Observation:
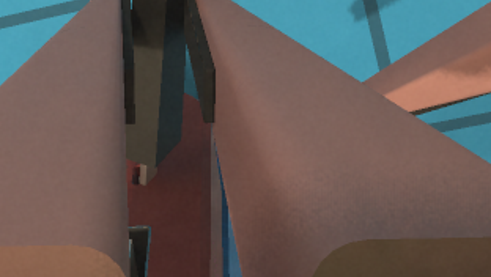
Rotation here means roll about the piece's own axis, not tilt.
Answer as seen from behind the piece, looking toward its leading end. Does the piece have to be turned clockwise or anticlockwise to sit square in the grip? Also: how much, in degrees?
anticlockwise, 28°
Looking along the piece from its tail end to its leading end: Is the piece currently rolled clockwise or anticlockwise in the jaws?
clockwise
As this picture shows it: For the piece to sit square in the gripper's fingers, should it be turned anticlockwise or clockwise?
anticlockwise
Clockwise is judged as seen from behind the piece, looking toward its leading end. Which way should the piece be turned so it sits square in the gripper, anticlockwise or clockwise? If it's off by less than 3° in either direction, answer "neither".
anticlockwise
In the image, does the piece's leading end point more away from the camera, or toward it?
away
